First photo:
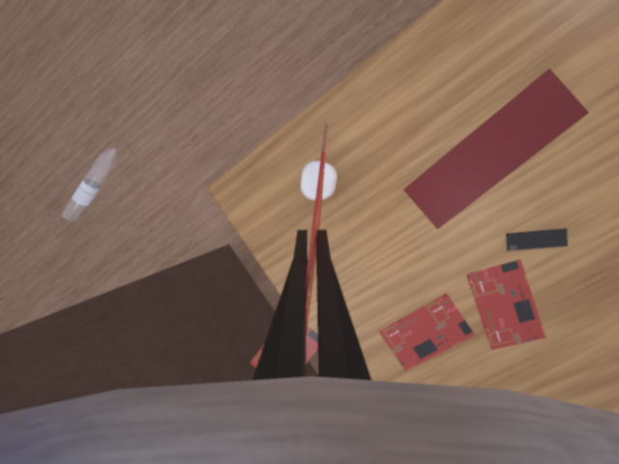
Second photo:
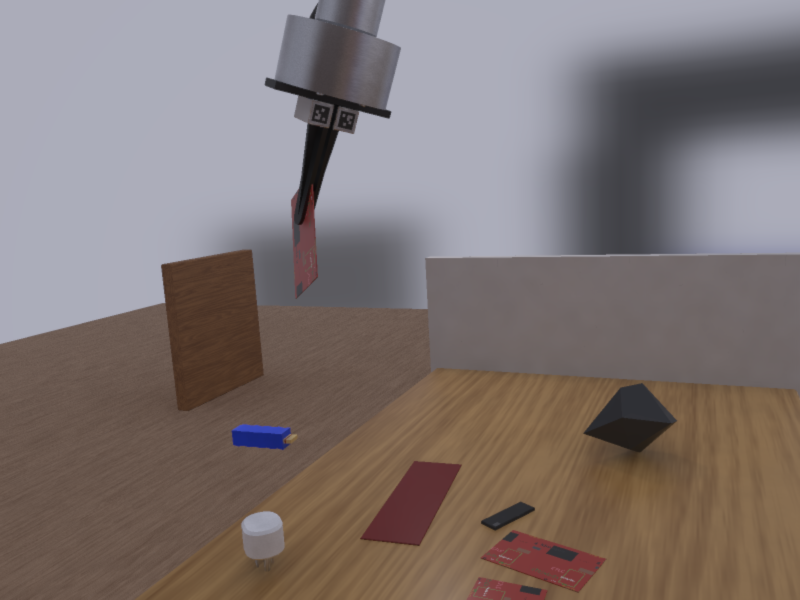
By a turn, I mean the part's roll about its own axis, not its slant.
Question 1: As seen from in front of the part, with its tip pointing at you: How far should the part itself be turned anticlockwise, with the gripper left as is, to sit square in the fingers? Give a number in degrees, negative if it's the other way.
-7
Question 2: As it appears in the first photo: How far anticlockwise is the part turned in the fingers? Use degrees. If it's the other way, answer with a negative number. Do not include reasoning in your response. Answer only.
-7
